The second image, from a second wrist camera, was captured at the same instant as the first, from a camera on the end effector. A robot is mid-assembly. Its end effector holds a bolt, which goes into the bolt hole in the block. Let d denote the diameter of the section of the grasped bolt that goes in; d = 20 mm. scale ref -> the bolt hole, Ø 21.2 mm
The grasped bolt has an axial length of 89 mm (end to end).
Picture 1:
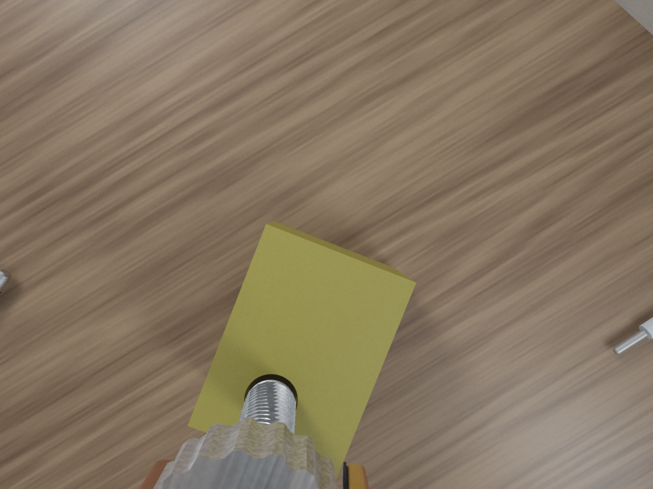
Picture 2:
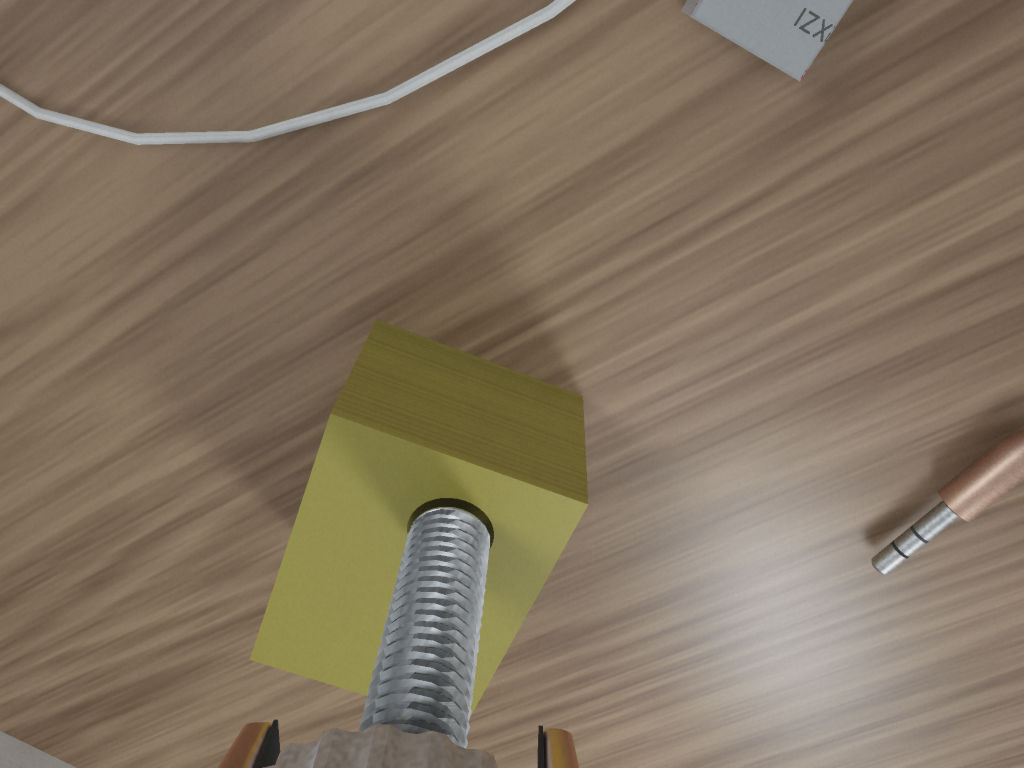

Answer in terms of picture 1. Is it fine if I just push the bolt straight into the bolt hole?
Yes. It's lined up and straight, so slide it straight in.
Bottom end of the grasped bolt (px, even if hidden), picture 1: (270, 403)
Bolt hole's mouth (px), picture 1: (271, 400)
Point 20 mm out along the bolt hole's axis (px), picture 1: (267, 421)
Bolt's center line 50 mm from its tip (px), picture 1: (258, 467)
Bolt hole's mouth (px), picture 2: (450, 533)
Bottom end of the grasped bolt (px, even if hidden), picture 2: (449, 537)
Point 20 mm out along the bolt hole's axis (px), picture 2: (439, 591)
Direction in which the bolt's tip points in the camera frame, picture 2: [0.05, -0.48, 0.87]
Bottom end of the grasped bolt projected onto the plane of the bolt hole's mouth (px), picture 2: (450, 531)
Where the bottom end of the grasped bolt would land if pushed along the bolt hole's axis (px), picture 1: (271, 401)
